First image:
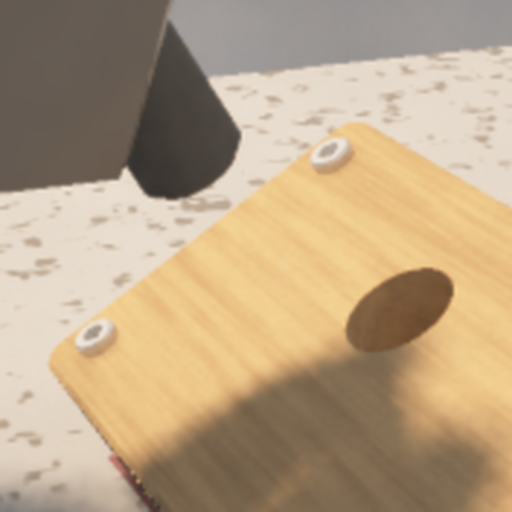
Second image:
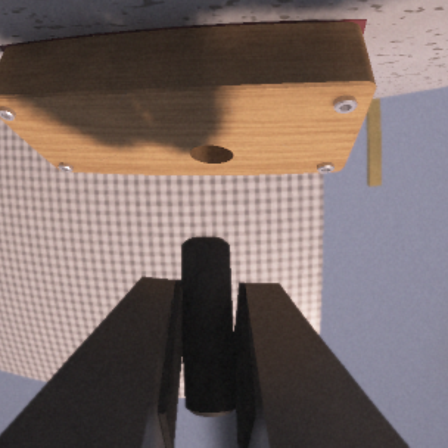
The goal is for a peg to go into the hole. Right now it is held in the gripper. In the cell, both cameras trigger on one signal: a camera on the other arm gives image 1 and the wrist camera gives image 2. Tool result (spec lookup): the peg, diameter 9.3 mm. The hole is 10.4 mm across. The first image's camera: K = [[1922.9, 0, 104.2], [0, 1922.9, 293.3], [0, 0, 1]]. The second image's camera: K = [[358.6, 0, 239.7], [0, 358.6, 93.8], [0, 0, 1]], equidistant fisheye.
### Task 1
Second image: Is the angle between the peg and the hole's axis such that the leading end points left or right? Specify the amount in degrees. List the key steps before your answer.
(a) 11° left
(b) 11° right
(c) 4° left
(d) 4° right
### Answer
Leading end at [205, 239]
30 mm back along its center line: [210, 392]
If it were straight, that would be at [199, 392]
The difference has a component of 11.1 px right
At about 5.67 px/mm, that's 11.1 / 5.67 = 2.0 mm
Its tail end leans asin(2.0 / 30) = 4° that way, so its leading end points left
So: c

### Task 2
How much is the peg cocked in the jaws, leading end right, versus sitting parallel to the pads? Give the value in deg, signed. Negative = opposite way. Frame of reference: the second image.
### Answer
-4

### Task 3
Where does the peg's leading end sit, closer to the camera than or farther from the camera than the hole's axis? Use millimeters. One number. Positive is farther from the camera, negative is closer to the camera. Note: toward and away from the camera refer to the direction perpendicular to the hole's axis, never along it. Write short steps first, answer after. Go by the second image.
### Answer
The second image: leading end at [205, 239], hole at [211, 155]
The first image: leading end at [199, 173], hole at [398, 309]
Let g be the gap along the axis, d the offset away from the second image's camera, and s the offset to the right in the second image
s ≈ -0.3 mm
In the second image it looks 16.6 mm out along the axis: 0.91 g + 0.41 d = 16.6
In the first image it looks -7.8 mm across the axis (right is positive): 1.0 d - 0.03 s = -7.8
Solving: g = 21.8 mm, d = -7.8 mm
So: -7.8
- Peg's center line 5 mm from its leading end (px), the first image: [167, 125]
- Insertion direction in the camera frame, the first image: [0.52, 0.71, 0.47]
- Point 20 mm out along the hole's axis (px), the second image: [207, 238]
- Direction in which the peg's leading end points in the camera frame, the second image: [-0.05, -0.83, 0.56]
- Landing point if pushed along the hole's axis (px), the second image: [210, 139]
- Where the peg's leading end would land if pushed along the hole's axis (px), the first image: [323, 359]

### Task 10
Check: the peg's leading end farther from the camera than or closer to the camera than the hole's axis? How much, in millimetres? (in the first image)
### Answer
Closer, 0.3 mm
